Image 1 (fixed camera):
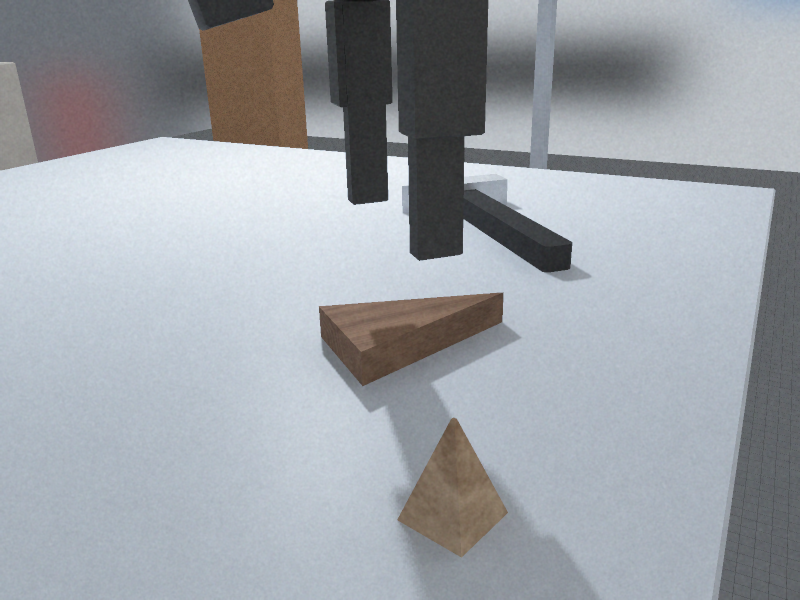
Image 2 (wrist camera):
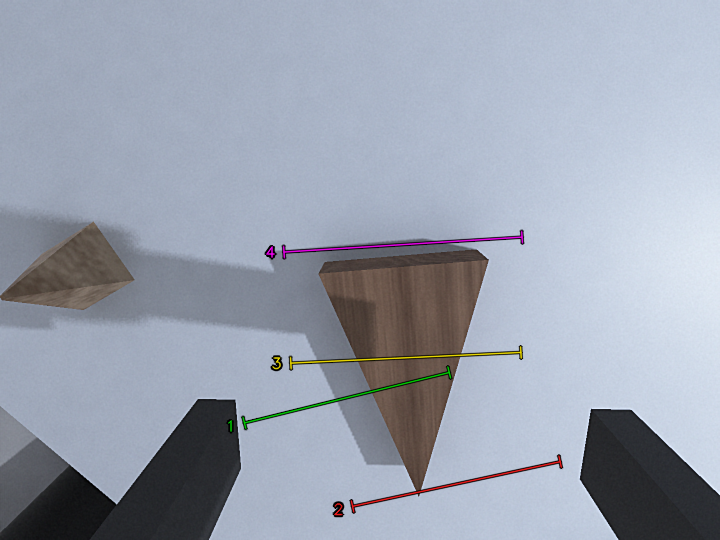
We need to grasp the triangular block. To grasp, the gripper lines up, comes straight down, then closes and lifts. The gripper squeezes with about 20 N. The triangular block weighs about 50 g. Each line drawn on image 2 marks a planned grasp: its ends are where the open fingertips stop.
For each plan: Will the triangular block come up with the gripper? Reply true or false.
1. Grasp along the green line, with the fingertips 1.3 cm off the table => false
